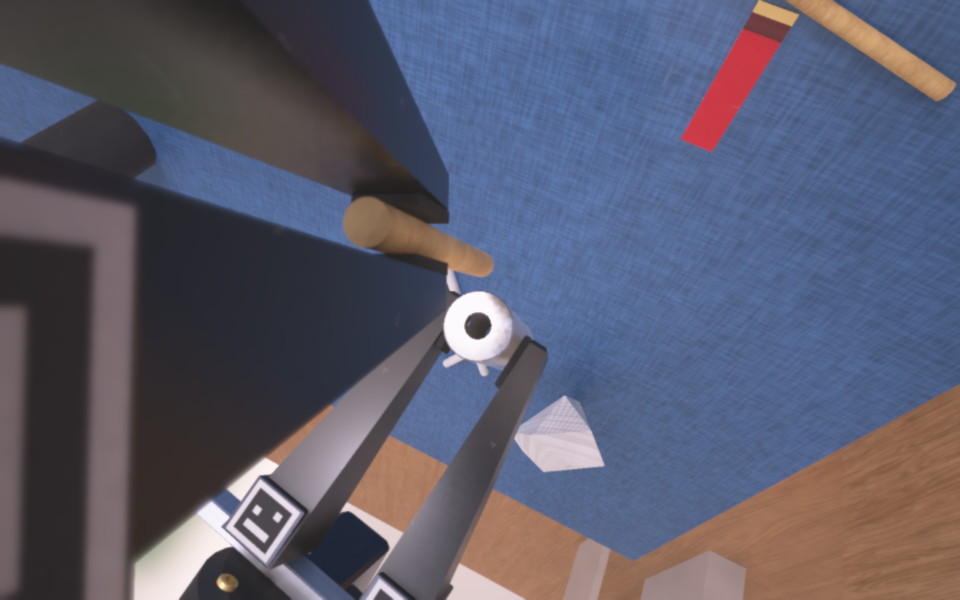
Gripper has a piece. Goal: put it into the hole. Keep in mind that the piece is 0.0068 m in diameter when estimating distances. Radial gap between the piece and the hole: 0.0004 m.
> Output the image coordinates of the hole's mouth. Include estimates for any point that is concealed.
x=477, y=325
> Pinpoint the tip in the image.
x=481, y=264
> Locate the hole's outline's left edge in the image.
x=464, y=326
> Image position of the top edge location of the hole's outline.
x=477, y=311
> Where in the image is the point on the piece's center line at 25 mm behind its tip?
x=458, y=256
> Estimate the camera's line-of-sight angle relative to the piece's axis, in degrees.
13
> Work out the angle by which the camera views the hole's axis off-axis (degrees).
14
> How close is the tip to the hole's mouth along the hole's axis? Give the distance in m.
Can't tell exactly when looking along the axis: probably 0.0000 to 0.0030 m. A side view would help.
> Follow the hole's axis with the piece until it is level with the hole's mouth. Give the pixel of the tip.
x=481, y=265
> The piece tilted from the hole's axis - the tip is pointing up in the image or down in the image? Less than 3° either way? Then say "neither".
Up
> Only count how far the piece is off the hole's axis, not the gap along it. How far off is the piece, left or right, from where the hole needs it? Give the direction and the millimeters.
1.1 mm right
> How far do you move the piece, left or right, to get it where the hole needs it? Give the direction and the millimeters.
1.1 mm left
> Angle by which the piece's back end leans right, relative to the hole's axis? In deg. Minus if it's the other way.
-1
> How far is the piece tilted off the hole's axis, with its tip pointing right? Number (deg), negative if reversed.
1
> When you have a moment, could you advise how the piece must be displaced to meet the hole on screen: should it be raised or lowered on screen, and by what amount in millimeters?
Lowered, 16.6 mm
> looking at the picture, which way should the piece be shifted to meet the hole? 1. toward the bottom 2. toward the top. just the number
1
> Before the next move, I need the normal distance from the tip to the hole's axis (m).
0.0167
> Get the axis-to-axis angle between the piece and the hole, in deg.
9
